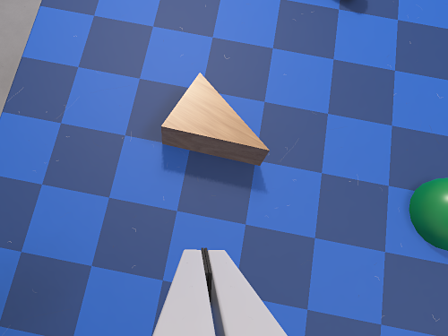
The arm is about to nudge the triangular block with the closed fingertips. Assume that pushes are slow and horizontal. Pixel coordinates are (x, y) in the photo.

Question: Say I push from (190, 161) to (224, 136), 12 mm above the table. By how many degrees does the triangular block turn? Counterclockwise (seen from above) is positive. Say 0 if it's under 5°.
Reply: 27
